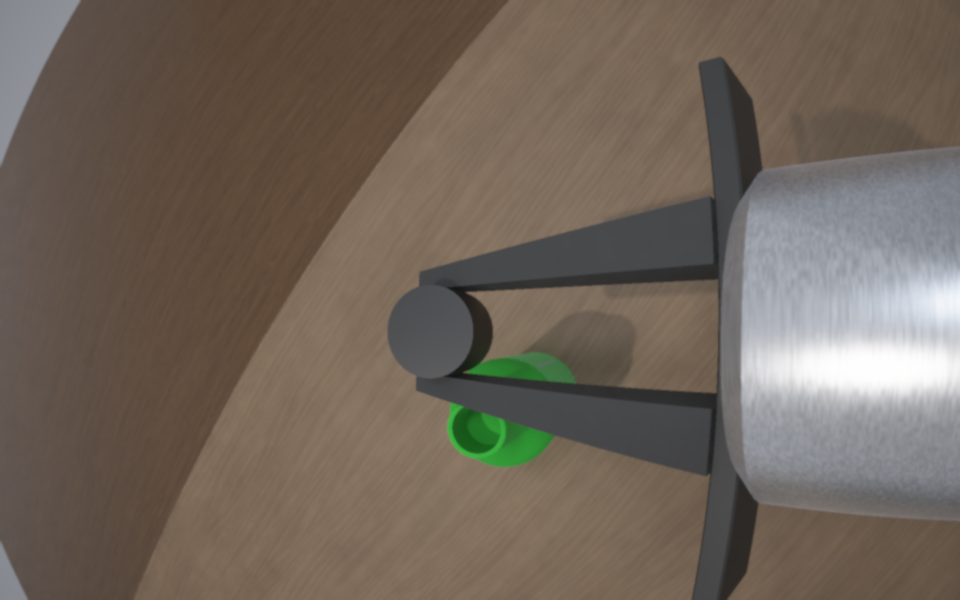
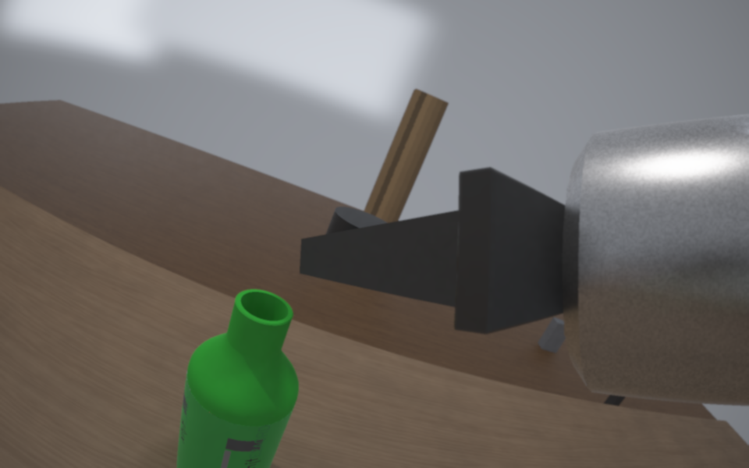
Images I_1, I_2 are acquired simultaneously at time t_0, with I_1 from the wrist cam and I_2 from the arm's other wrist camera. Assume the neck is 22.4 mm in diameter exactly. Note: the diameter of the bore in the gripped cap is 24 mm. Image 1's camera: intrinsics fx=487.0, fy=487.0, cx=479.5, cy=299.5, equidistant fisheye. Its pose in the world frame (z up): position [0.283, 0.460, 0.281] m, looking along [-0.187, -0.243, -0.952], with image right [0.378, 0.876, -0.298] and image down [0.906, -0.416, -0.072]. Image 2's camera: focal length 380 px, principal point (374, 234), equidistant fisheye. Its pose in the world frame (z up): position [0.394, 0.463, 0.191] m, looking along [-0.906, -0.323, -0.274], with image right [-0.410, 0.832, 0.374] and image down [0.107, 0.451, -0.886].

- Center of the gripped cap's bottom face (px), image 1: (453, 332)
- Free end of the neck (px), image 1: (476, 429)
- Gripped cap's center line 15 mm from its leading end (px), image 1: (436, 331)
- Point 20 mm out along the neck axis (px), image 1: (456, 440)
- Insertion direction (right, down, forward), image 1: [0.30, 0.07, 0.95]
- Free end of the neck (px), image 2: (264, 305)
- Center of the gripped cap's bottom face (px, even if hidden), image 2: (348, 265)
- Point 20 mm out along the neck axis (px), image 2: (279, 258)
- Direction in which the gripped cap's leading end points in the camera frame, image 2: [-0.37, 0.89, 0.27]
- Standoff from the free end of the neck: 17.0 mm
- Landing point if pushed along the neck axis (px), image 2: (334, 300)
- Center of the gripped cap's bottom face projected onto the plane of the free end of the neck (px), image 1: (470, 332)
